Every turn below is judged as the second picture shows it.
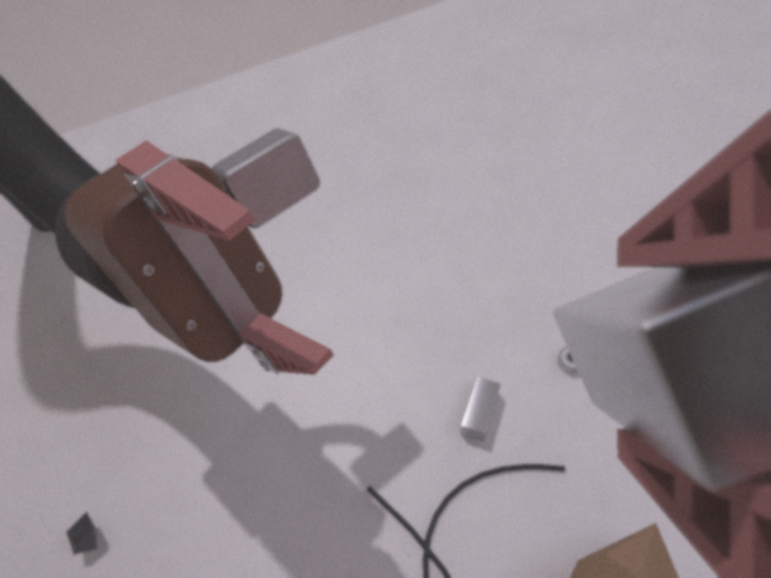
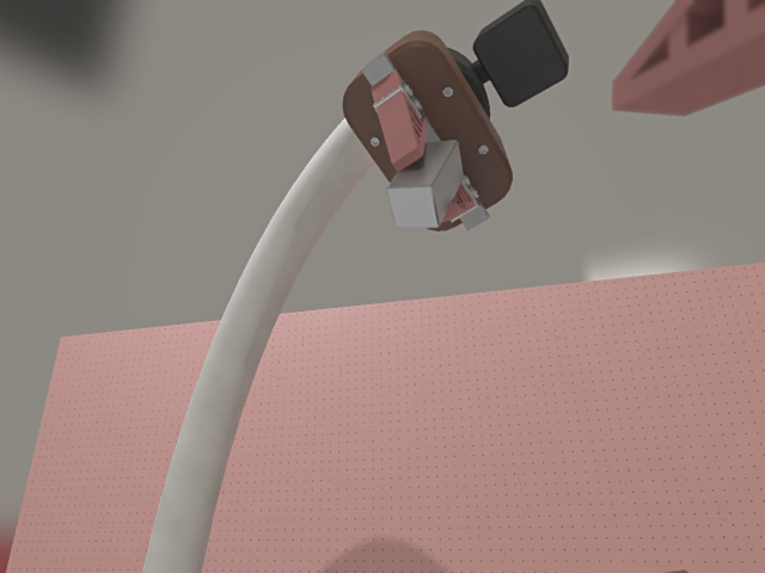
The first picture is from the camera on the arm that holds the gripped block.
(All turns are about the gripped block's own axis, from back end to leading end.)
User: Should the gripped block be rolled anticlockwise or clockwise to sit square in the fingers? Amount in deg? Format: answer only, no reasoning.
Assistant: anticlockwise, 23°

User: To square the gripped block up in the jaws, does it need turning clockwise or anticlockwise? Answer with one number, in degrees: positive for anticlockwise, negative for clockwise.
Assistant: +23

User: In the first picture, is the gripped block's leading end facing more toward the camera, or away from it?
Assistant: away

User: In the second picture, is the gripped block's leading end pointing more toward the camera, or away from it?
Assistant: toward
